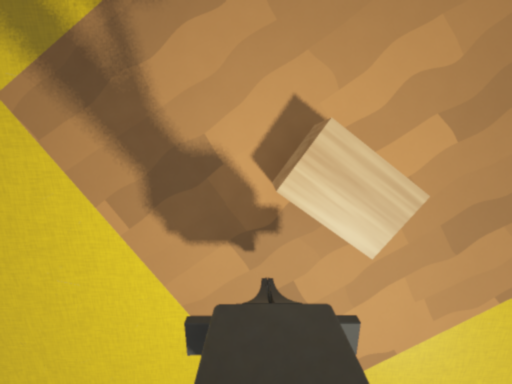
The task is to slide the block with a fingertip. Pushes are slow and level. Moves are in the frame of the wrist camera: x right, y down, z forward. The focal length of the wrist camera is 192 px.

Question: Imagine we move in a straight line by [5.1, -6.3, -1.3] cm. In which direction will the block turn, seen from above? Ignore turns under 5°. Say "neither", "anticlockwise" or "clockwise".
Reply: neither

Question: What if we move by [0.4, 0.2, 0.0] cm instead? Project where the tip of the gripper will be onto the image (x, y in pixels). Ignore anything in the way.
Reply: [271, 284]
